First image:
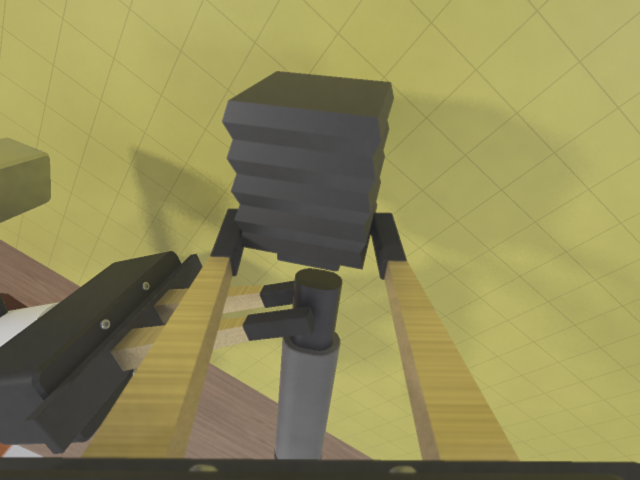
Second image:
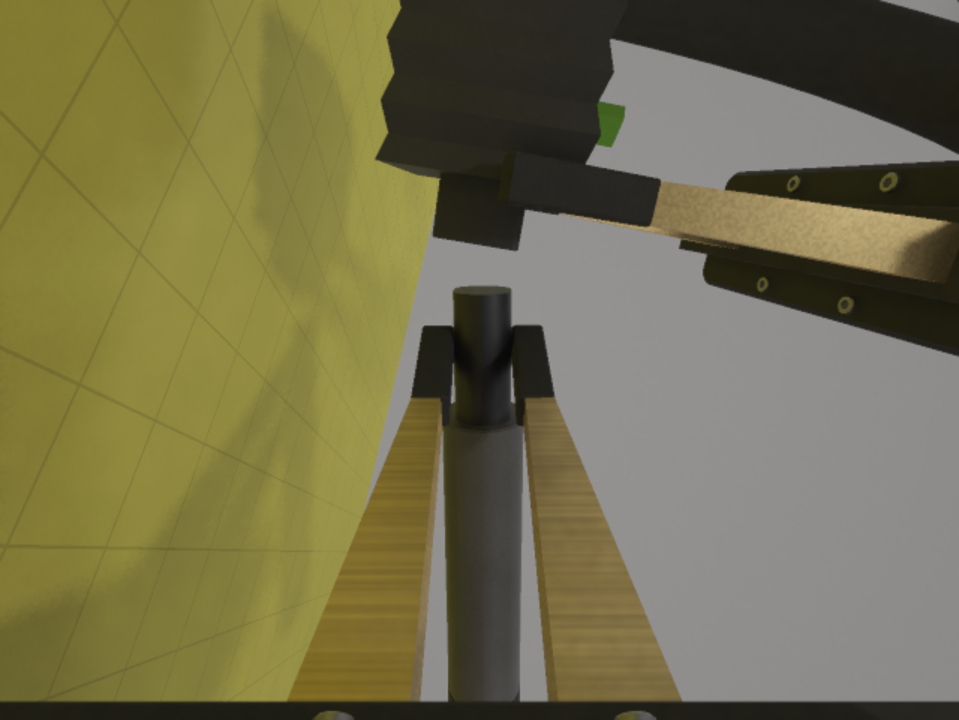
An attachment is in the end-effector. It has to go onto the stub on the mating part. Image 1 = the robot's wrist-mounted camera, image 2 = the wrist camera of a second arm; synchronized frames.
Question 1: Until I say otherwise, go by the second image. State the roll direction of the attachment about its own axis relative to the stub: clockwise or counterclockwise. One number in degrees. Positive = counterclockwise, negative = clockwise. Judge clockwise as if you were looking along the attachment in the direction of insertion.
-4
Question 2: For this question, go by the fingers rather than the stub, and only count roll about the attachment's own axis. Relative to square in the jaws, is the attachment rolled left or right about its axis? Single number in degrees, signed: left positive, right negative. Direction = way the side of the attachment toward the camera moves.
14
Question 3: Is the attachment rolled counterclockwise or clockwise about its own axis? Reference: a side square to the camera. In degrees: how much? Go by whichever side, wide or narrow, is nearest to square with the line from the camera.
Clockwise, 4 degrees
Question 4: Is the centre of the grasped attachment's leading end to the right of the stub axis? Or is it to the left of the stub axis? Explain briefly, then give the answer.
Leading end at [478, 241], stub at [482, 289]
Gap along the axis ≈ 13.3 mm
Pushed straight on, it lands at [478, 291]
Its miss has a component of 3.4 px left
Scale that way ≈ 3.61 px/mm
Offset = 3.4 / 3.61 = 0.9 mm
Answer: Left
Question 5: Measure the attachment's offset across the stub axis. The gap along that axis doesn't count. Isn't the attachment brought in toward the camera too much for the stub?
Yes
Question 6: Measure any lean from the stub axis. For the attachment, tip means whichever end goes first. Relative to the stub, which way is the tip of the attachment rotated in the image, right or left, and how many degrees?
Left, 9 degrees
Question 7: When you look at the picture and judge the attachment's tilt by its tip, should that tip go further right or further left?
The tip should go further right.
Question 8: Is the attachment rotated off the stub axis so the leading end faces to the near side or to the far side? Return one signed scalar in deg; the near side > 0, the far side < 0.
-2
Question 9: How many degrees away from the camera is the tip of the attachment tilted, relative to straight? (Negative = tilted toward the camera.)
2°
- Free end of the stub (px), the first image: [318, 278]
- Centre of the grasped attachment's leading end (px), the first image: [313, 251]
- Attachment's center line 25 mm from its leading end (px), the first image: [314, 203]
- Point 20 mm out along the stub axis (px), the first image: [323, 240]
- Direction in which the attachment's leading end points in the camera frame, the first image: [-0.04, 0.80, 0.60]
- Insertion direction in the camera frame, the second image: [0.01, 0.97, 0.24]
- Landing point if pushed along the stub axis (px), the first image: [310, 276]
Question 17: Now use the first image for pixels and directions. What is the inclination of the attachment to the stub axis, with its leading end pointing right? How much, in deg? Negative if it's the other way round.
3
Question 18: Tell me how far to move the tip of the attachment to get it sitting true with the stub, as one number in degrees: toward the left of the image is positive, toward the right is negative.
3°
